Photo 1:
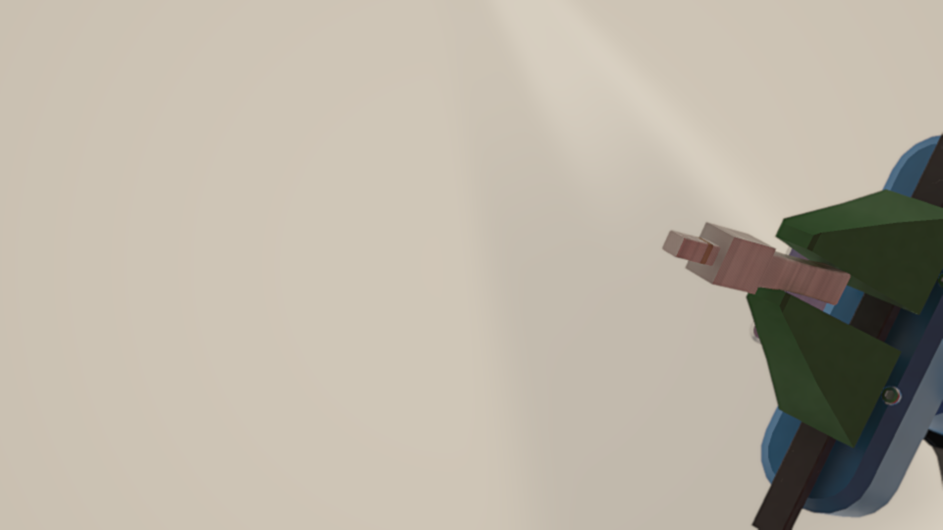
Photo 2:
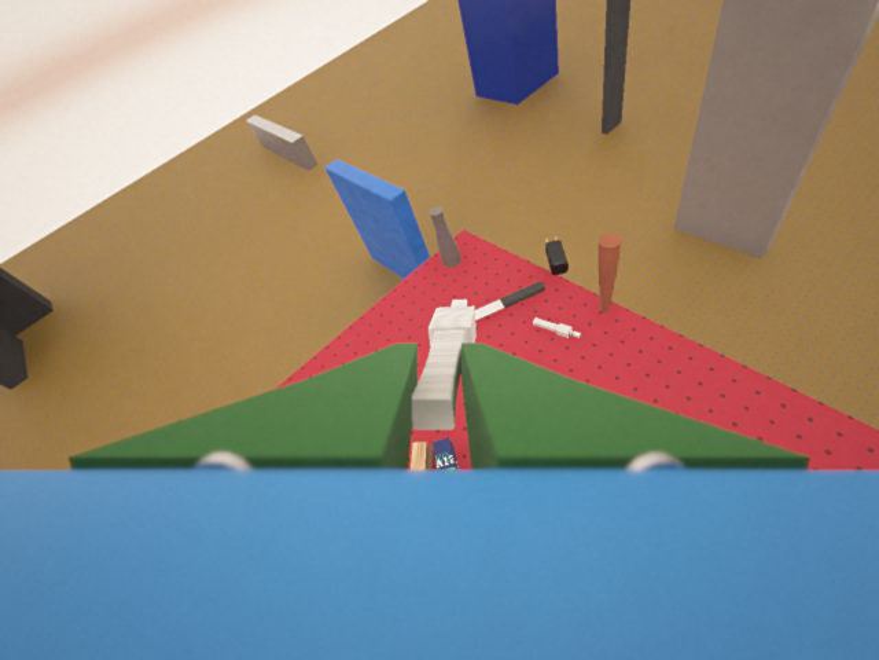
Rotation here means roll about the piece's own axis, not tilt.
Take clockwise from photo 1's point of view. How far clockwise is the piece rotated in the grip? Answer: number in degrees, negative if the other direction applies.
6
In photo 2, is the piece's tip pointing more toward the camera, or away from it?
away
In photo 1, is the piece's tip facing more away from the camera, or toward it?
toward
